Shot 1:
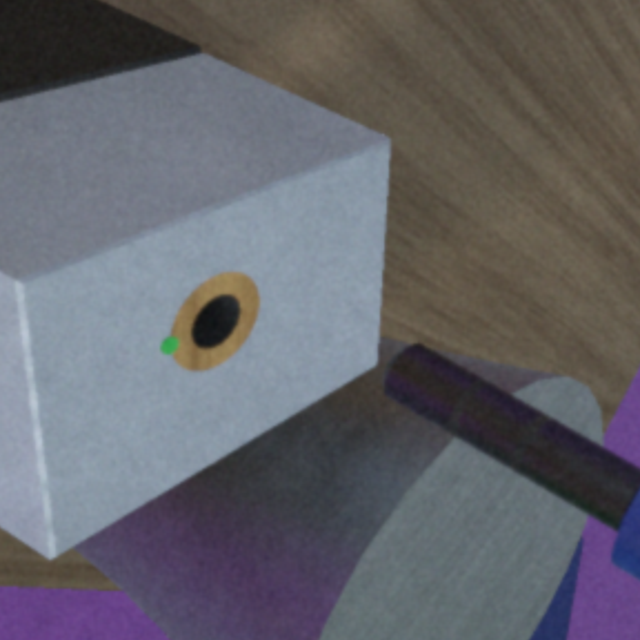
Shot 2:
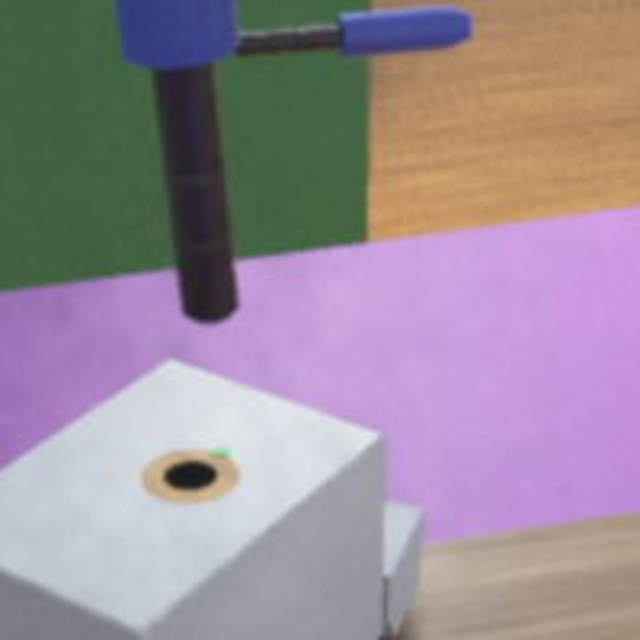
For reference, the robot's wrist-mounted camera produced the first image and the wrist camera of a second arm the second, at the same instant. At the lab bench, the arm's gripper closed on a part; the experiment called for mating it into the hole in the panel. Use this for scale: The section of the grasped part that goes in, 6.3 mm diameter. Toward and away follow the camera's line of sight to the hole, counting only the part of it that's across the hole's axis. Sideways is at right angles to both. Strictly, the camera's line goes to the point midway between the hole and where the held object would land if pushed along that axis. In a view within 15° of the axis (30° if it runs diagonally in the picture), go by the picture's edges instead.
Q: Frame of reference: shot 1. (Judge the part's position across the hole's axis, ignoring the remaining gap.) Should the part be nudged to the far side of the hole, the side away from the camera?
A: Yes
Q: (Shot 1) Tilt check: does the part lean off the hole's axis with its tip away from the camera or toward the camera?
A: toward
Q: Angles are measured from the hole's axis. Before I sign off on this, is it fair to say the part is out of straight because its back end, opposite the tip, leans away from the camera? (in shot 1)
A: Yes
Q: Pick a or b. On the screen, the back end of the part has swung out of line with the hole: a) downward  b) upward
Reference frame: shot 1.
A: a
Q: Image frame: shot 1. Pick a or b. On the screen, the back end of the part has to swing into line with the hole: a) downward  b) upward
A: b
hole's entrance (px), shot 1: (216, 321)
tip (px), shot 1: (398, 366)
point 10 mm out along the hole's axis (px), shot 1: (285, 359)
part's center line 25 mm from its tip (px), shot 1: (602, 484)
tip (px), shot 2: (211, 315)
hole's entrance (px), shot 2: (190, 476)
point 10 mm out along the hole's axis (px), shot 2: (186, 403)
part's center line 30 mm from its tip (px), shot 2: (180, 47)
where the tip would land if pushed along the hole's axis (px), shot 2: (219, 495)
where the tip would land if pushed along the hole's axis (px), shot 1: (225, 275)
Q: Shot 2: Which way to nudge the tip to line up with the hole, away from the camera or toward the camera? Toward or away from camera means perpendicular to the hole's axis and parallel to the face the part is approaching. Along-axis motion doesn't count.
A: away
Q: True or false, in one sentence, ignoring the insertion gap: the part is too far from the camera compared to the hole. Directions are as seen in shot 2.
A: False, it is not too far from the camera.
